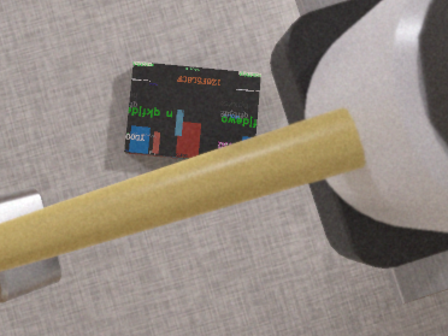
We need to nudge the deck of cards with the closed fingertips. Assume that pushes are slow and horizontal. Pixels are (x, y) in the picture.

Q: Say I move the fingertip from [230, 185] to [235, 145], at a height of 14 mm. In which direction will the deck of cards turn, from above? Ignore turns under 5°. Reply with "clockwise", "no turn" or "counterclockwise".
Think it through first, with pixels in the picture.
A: In the picture, it goes mostly up.
The center of mass is at [192, 114].
The push's line passes right of the center of mass.
Pushing up, right of the center of mass, turns it counterclockwise.
Answer: counterclockwise
